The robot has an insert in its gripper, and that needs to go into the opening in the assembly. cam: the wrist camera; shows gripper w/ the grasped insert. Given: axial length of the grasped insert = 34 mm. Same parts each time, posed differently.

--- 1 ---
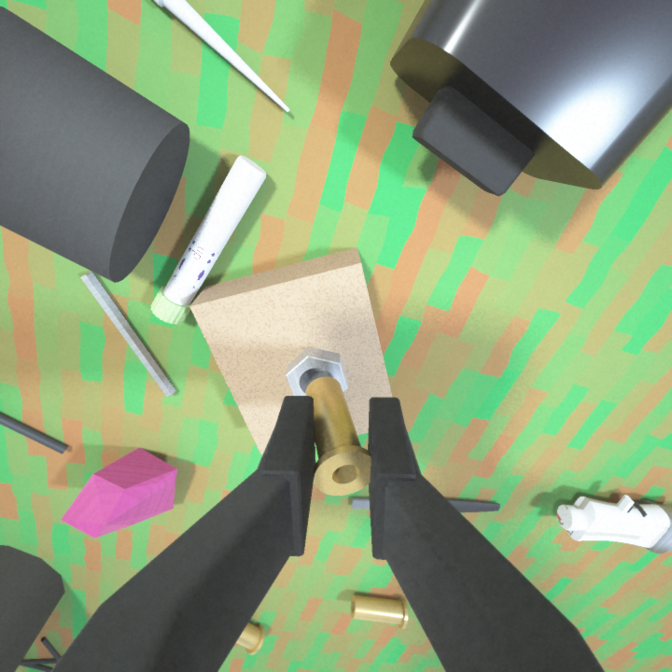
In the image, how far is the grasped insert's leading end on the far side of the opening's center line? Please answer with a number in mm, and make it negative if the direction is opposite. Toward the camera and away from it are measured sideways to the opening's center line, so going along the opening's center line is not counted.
-3.2

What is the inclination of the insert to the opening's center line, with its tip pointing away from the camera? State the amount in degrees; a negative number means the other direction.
-2

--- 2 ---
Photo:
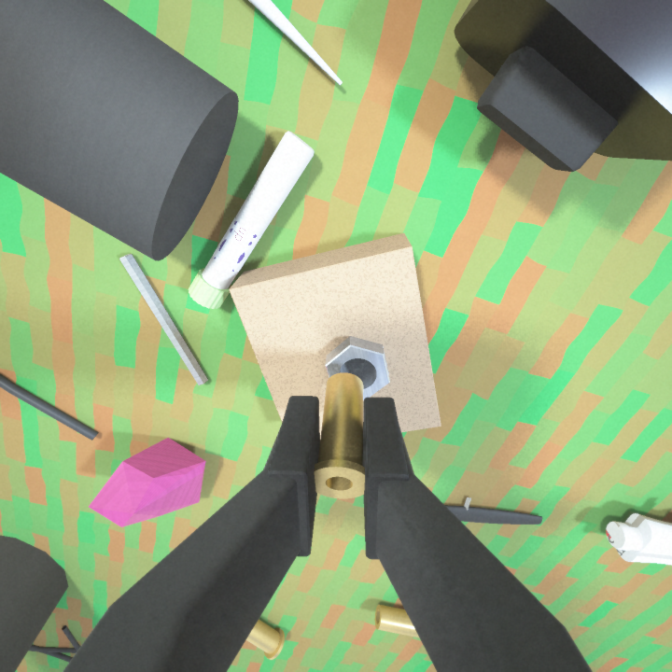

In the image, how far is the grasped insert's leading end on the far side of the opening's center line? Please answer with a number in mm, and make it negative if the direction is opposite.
1.0

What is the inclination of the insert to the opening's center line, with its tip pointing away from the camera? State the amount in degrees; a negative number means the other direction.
-13

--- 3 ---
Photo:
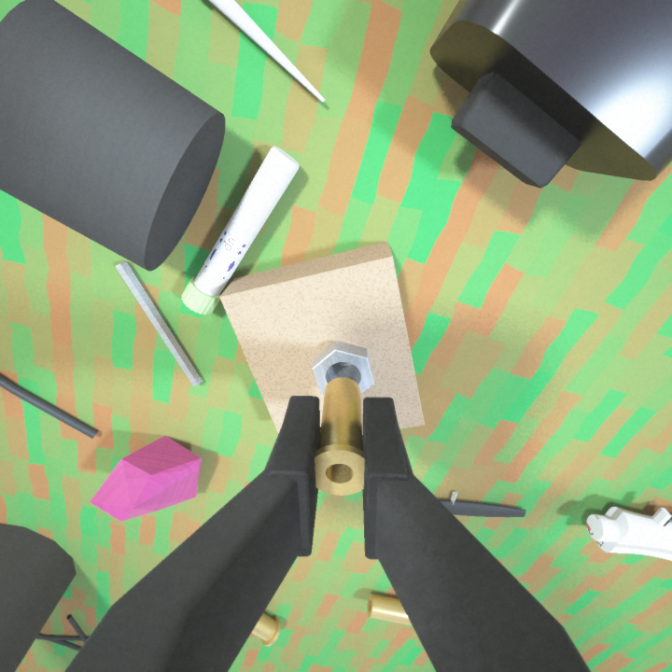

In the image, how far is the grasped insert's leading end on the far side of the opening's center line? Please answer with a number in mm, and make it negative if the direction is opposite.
0.0

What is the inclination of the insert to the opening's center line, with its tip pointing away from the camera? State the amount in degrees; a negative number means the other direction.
0

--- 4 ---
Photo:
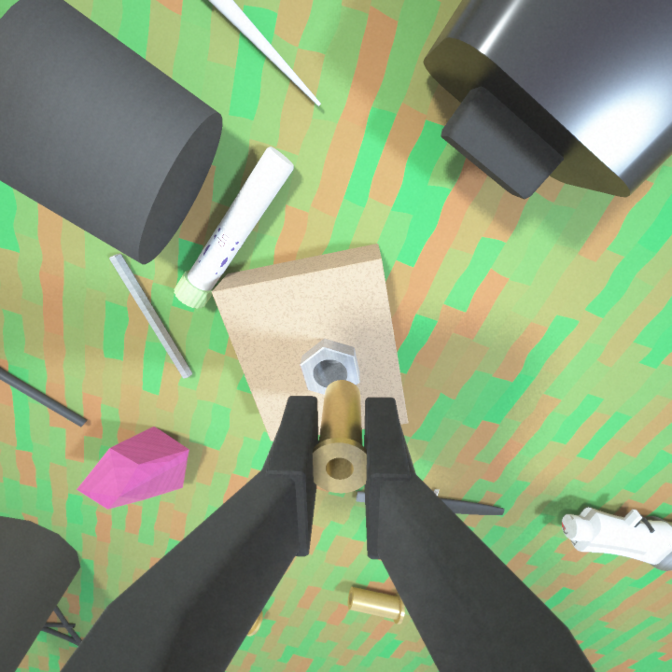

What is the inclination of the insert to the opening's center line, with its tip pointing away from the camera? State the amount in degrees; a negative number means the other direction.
5

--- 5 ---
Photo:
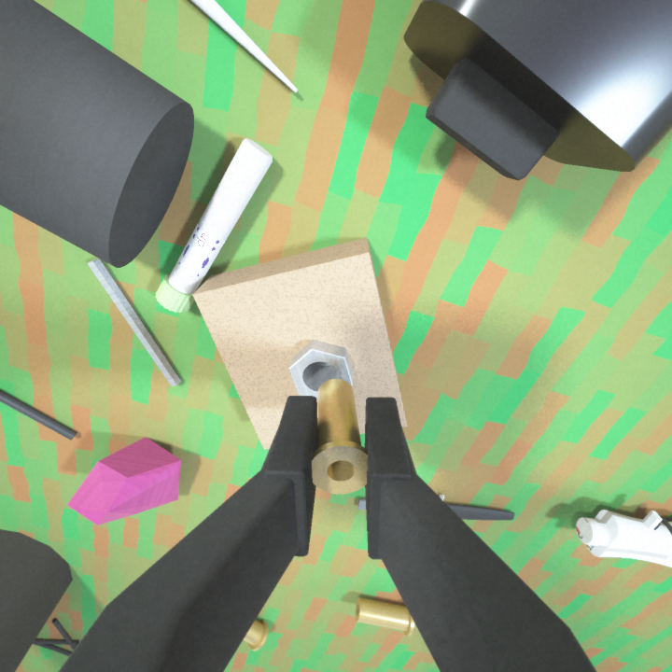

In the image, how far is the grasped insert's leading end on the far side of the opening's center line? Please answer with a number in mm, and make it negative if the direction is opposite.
2.5

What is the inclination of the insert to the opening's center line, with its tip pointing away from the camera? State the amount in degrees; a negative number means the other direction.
3

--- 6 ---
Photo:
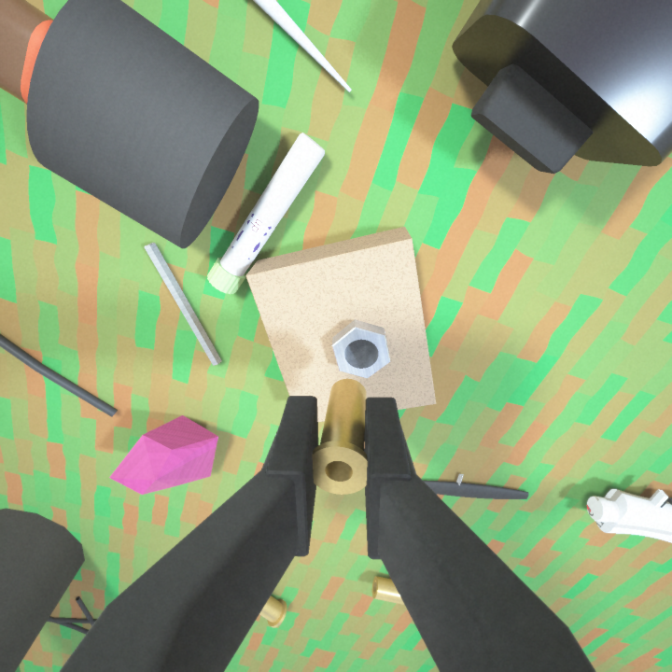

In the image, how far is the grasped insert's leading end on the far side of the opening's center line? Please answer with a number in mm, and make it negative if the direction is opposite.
4.0

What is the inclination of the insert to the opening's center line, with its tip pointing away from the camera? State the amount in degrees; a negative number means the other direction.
2

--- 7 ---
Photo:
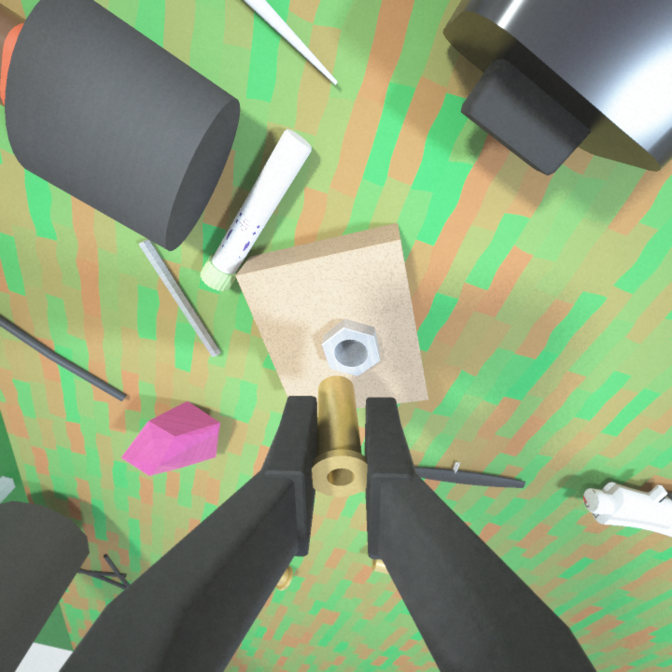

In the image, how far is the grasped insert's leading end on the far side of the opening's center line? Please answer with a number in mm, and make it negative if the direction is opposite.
0.8

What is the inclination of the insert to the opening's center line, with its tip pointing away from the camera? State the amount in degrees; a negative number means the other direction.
1

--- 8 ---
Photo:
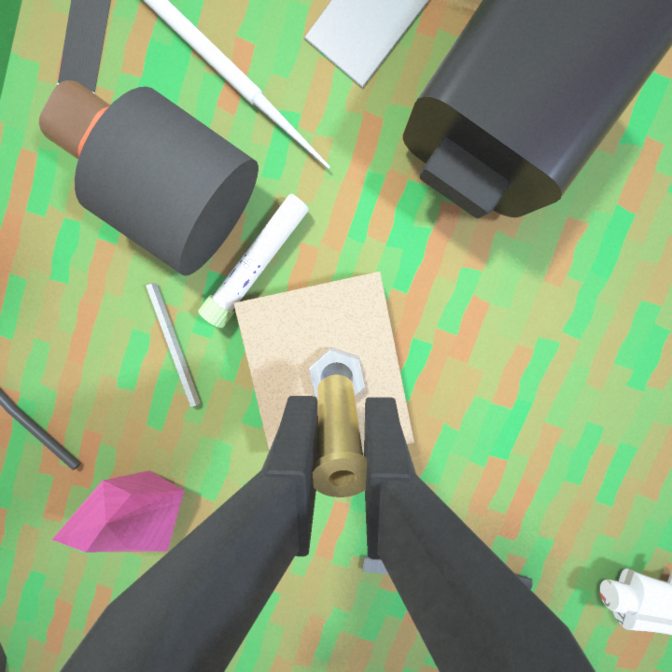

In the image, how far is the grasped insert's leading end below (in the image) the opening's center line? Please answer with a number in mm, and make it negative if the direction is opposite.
-1.7

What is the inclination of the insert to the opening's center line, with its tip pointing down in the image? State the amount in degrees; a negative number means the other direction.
-27
